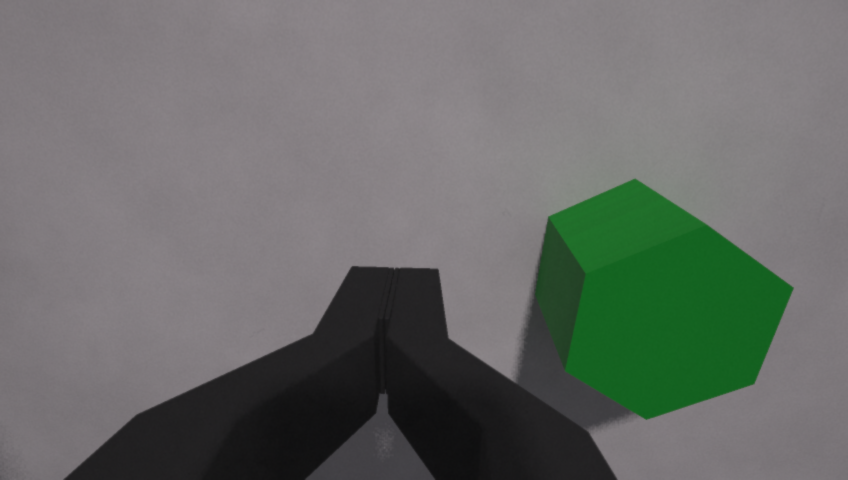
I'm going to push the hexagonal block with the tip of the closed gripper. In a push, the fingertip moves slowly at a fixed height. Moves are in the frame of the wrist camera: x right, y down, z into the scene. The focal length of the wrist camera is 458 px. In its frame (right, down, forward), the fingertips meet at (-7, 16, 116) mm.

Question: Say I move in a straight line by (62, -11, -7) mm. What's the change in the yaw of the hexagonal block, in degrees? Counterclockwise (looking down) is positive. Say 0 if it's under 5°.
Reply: -22

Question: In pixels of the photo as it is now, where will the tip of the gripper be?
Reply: (651, 260)

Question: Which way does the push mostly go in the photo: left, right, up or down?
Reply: right

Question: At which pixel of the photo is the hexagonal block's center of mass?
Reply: (640, 291)

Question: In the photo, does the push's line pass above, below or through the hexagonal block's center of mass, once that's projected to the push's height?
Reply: Above it

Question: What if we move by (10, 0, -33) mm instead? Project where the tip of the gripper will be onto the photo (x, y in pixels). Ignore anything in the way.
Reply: (441, 325)

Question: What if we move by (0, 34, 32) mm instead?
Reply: (401, 392)
